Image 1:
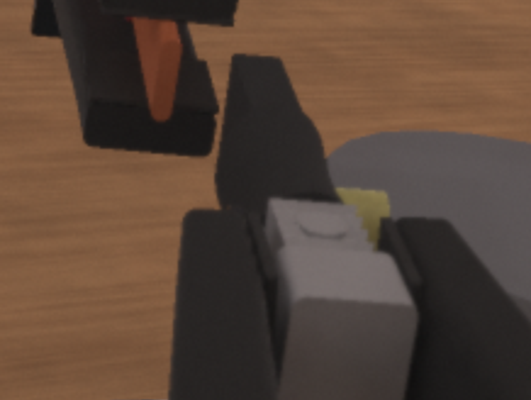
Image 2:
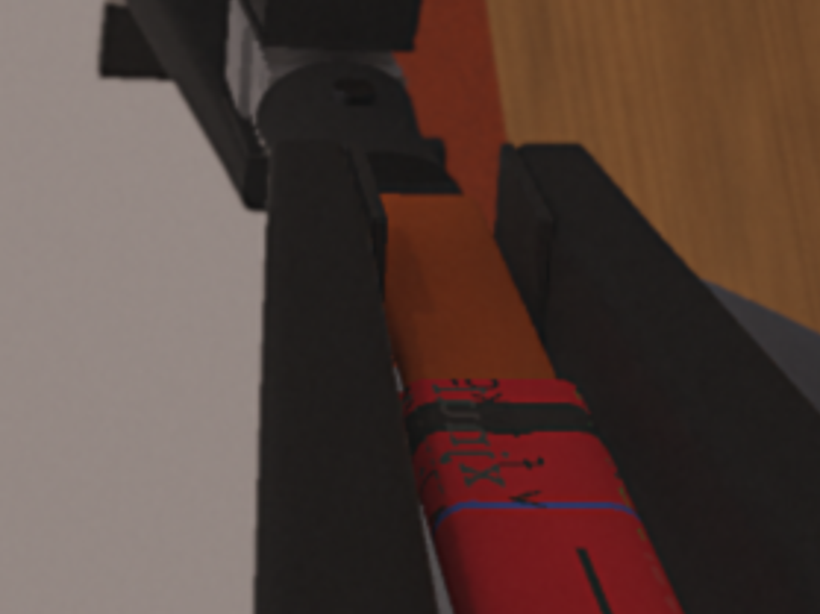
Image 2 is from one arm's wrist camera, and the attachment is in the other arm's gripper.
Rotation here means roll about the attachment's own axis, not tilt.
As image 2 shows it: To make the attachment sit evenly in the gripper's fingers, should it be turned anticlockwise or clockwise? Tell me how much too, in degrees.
3 degrees clockwise
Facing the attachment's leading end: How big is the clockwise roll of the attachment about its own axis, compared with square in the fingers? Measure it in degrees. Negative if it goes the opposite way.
-3
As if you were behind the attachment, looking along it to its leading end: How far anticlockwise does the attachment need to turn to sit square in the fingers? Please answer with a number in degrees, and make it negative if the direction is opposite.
3
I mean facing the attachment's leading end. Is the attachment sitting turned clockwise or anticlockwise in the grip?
anticlockwise
